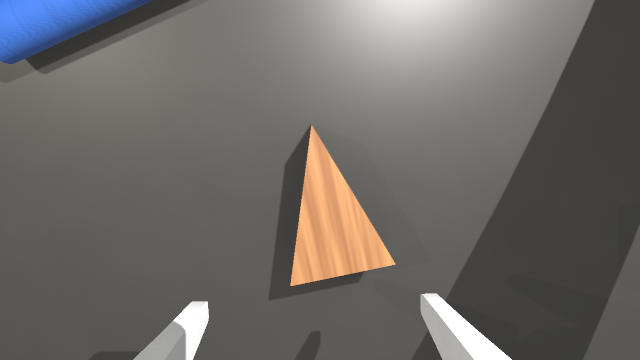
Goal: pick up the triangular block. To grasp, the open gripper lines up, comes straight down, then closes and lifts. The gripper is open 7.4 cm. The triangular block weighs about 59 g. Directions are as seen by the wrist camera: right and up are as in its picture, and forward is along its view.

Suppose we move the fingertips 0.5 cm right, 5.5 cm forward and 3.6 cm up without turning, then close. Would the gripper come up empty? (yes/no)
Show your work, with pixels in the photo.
Open fingertips: [252, 198] and [401, 194]
Their height above the table: 4.8 cm
Way in: clear.
Between the pads: nothing. They close 0.4 cm short of it.
Answer: yes

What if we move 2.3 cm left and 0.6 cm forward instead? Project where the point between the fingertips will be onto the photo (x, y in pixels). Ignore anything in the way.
[251, 300]

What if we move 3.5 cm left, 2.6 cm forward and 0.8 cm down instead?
[231, 303]

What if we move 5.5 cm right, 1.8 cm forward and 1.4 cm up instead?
[455, 256]

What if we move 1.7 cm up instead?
[315, 255]
